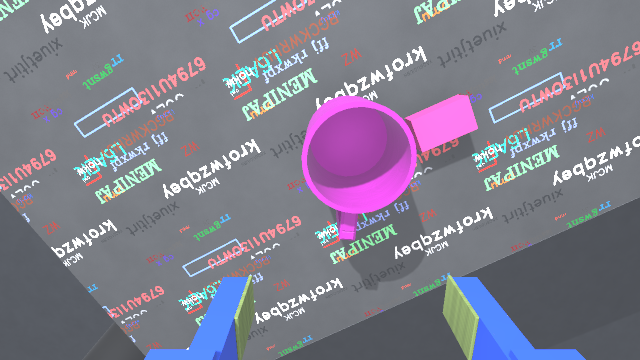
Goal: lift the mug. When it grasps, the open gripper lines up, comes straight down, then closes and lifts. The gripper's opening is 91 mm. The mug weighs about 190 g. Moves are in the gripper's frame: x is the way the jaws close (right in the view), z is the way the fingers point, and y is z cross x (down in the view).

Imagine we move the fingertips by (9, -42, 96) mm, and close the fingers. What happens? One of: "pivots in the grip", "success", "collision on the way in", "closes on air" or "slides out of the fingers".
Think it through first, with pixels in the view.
Open fingertips: (288, 160) and (415, 161)
Their height above the table: 60 mm
Way in: clear.
The fingers overlap it by 23 mm from their tips.
Width at the pads: 73 mm
Once gripped, the pads press on it head-on.
Weight: about 190 g
Center of mass: (351, 153), 2 mm horizontally from the middle of where it's gripped
The pads can hold that.
Answer: success
